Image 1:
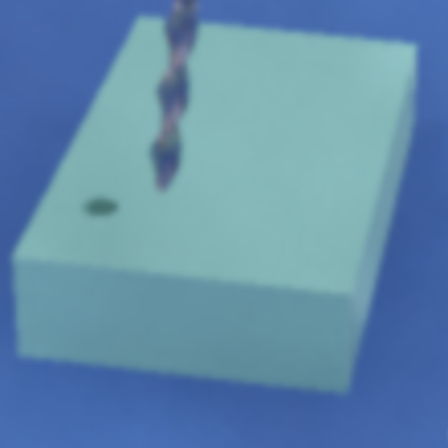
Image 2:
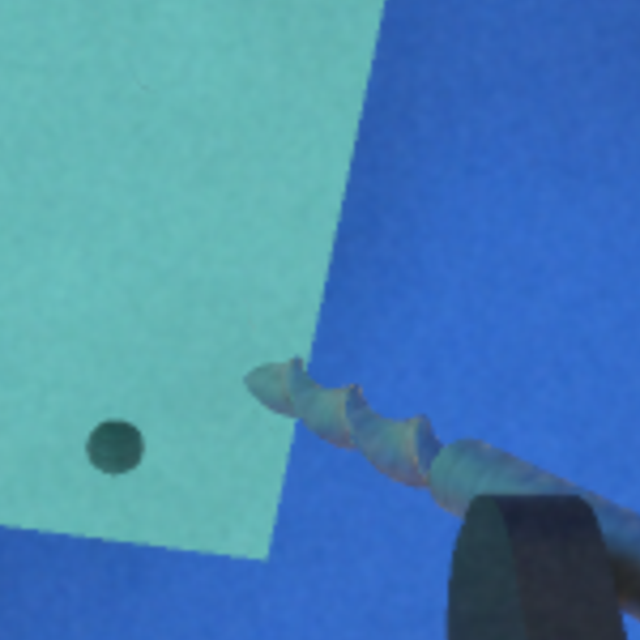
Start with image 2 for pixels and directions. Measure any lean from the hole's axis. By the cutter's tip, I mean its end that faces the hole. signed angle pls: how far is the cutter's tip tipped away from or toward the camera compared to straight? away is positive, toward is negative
+4°
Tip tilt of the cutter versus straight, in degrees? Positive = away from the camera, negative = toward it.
+4°
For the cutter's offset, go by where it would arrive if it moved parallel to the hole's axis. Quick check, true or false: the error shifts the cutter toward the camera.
True
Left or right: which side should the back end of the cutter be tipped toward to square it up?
Left
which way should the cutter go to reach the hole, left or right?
left
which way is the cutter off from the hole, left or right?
right
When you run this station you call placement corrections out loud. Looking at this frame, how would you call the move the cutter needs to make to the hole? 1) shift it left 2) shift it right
1
